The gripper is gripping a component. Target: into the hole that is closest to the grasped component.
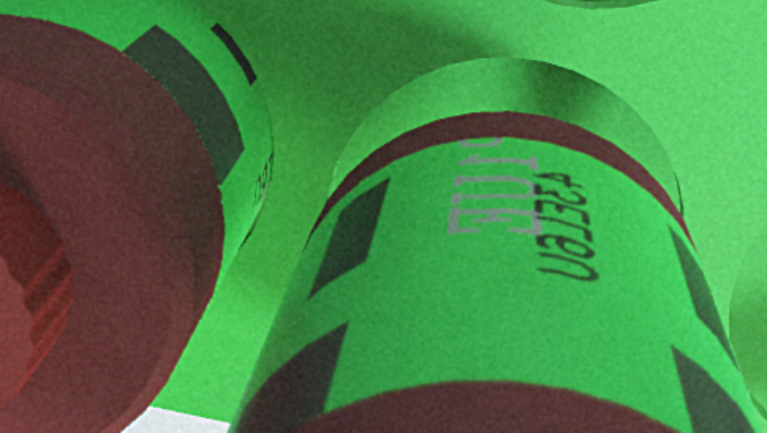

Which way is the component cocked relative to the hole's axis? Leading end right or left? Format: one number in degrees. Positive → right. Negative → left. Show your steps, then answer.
Leading end at [499, 297]
30 mm back along its center line: [496, 417]
If it were straight, that would be at [498, 417]
The difference has a component of 1.4 px left
At about 9.06 px/mm, that's 1.4 / 9.06 = 0.2 mm
Its back end leans asin(0.2 / 30) = 0° that way
So: 0
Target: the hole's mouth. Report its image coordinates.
[503, 230]
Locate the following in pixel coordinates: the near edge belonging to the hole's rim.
[505, 57]
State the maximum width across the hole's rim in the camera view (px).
359
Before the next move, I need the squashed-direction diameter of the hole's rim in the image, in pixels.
333
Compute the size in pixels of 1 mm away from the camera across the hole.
6.1
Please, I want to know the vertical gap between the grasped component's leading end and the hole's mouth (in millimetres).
22.9
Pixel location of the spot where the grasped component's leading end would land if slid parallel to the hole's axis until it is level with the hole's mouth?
[500, 230]
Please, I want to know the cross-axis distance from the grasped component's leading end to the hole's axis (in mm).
0.4
